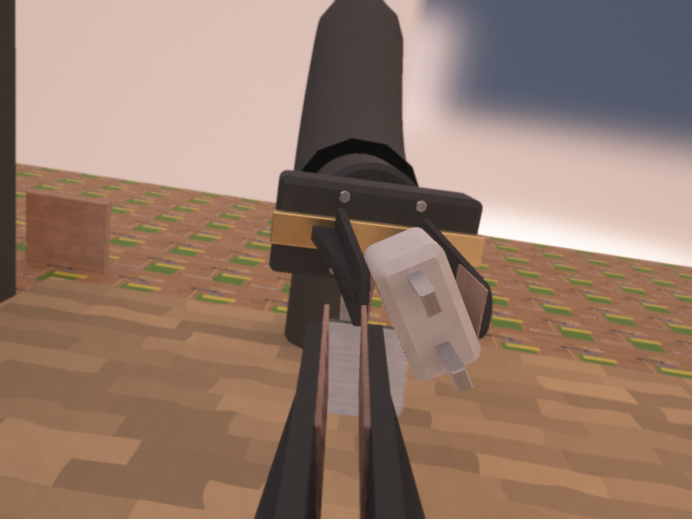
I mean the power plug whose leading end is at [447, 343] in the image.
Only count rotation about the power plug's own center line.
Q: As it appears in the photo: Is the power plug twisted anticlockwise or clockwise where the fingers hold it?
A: Anticlockwise
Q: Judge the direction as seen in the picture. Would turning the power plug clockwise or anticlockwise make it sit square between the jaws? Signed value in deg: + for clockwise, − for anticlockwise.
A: +30
